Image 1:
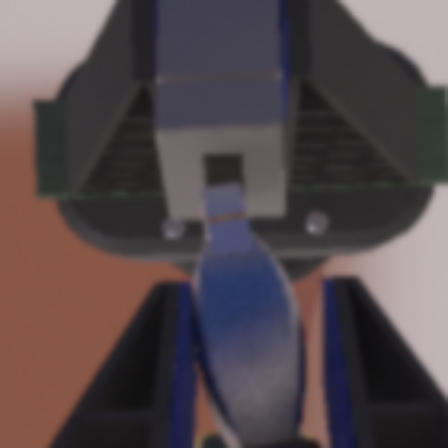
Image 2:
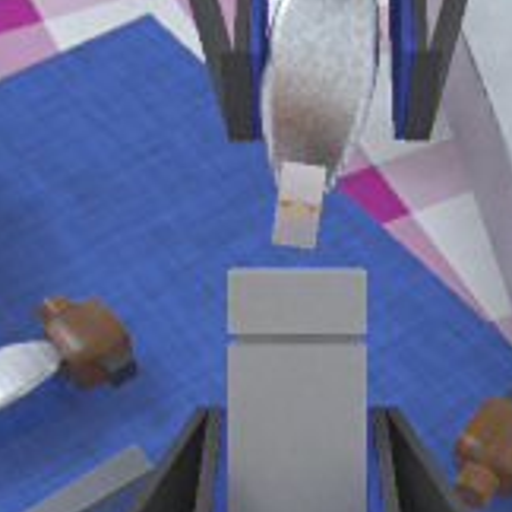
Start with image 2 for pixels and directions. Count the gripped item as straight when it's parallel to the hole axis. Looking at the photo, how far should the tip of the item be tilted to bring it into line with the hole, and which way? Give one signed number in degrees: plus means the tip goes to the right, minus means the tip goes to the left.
9°
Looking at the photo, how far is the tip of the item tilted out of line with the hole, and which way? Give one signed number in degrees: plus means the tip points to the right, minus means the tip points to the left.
-9°
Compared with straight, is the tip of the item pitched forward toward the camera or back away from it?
The tip is pitched back away from the camera.
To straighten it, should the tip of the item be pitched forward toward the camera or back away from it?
The tip should be pitched forward toward the camera.
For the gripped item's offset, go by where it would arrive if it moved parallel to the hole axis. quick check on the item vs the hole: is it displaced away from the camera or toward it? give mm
toward the camera, 1.1 mm
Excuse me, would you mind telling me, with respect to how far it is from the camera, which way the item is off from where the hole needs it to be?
Too near the camera
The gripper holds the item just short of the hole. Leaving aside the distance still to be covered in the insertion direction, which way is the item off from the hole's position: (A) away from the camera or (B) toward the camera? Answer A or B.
B
